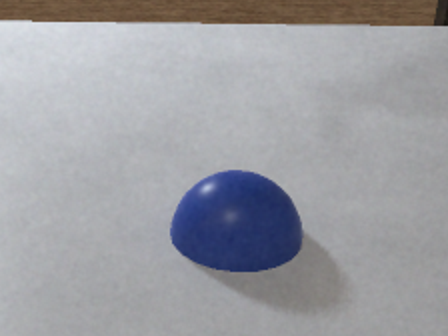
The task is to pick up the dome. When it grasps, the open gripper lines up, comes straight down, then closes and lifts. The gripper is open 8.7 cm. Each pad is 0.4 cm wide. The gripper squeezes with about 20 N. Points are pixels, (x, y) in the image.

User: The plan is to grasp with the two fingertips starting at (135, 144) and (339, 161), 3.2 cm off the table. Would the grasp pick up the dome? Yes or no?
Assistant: No
